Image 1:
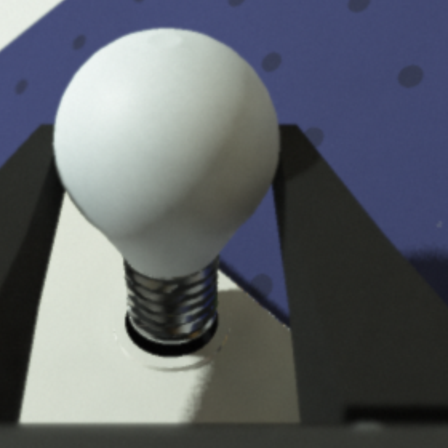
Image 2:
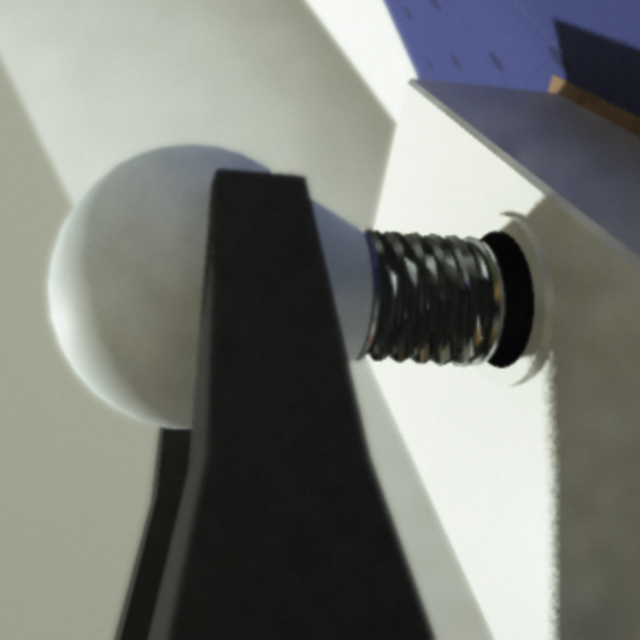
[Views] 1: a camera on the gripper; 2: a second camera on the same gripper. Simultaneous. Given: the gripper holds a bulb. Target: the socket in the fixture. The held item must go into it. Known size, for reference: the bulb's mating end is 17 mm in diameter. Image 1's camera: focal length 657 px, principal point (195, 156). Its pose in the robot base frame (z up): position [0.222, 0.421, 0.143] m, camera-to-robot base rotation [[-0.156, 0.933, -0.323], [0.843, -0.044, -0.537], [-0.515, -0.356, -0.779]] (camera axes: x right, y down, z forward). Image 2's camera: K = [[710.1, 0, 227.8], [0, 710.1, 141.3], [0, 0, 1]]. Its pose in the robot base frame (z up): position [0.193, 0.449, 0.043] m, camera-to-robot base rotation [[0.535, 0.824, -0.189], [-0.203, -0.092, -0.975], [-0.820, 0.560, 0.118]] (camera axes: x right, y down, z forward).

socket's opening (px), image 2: (495, 297)
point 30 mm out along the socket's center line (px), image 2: (274, 285)
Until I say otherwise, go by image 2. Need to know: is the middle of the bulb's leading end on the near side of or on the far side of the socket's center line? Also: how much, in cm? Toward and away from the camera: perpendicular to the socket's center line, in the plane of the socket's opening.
near side, 0.05 cm
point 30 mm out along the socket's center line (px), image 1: (167, 195)
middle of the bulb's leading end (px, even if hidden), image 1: (172, 309)
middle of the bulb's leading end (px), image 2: (474, 301)
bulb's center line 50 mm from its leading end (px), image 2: (87, 273)
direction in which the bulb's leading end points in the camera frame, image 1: [0.00, 0.82, 0.57]
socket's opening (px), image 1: (171, 318)
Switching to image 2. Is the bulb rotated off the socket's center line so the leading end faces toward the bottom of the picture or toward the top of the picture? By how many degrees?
down, 1°
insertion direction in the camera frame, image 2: [0.99, 0.08, 0.15]
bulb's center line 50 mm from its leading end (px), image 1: (165, 68)
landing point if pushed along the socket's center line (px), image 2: (498, 302)
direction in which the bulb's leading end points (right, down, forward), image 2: [0.99, 0.10, 0.14]
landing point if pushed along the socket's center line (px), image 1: (173, 321)
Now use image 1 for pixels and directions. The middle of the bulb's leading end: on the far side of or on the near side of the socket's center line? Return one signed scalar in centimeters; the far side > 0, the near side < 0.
-0.07
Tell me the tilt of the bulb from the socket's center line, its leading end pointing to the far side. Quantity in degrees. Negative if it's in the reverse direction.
-1
